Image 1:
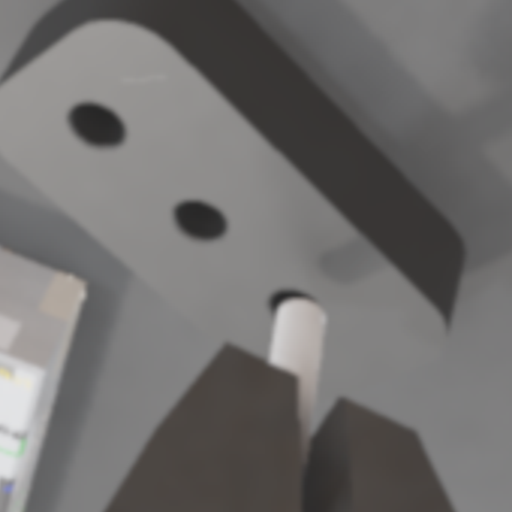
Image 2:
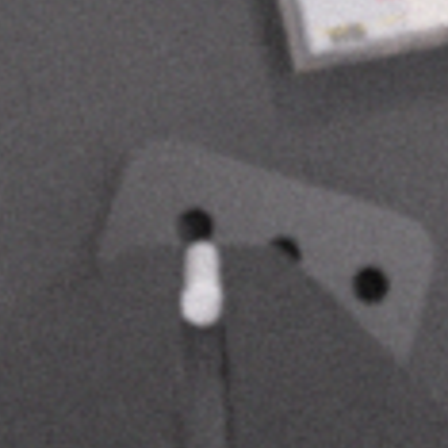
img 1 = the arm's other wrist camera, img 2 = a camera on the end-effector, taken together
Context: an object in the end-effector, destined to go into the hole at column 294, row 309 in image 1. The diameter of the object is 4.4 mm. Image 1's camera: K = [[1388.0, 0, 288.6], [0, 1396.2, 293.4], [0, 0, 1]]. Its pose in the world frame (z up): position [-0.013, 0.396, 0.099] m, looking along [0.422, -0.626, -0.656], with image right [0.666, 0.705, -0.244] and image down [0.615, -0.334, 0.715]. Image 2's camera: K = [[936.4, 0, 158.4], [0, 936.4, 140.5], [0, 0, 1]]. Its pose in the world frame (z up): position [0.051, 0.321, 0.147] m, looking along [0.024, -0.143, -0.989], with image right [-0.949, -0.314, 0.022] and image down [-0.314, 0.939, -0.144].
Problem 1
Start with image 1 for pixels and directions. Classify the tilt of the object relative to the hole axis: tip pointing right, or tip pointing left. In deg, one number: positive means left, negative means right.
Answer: 6
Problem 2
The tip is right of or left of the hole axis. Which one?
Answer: right
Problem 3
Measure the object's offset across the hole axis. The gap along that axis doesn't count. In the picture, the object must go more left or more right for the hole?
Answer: More left
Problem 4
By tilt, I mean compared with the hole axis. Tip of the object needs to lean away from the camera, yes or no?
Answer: No
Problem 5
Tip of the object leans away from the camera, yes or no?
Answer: Yes
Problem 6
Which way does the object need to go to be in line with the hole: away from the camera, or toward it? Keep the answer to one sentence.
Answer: It needs to go away from the camera.
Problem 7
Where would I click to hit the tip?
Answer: (301, 316)
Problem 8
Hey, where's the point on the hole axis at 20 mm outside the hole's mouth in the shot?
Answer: (239, 474)
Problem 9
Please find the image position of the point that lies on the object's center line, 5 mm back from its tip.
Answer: (296, 352)
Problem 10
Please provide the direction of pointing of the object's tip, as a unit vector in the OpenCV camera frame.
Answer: [0.11, -0.64, 0.76]
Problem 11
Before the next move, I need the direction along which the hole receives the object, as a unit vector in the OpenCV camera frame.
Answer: [0.24, -0.71, 0.66]
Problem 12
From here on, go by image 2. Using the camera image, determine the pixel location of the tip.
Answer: (201, 258)
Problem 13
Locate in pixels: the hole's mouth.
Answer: (195, 226)
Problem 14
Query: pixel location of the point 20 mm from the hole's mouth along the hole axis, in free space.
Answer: (205, 218)
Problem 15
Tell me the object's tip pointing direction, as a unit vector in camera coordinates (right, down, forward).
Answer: [0.04, -0.03, 1.00]
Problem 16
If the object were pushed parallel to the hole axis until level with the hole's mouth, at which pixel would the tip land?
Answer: (199, 259)
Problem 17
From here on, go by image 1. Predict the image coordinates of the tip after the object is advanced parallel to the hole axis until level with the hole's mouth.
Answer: (312, 282)
